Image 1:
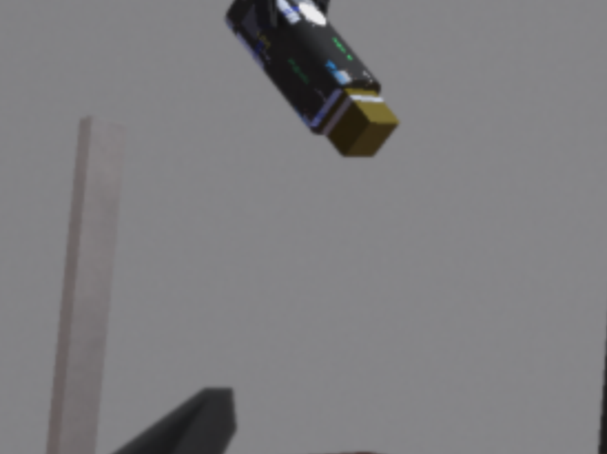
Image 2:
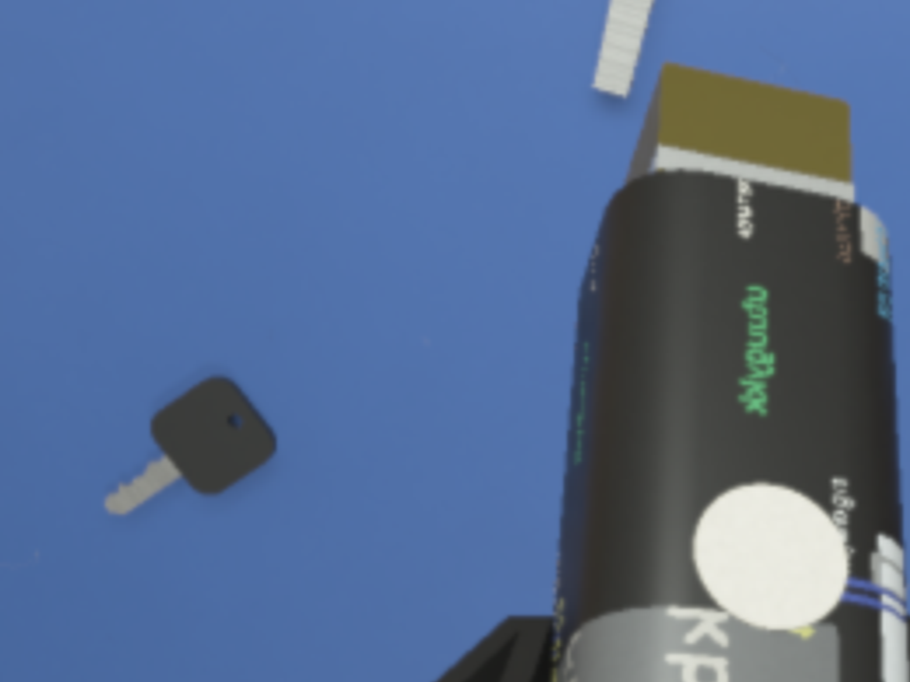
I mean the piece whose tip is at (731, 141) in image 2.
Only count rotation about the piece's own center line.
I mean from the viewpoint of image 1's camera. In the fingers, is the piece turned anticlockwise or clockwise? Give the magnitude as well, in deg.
Anticlockwise, 17°
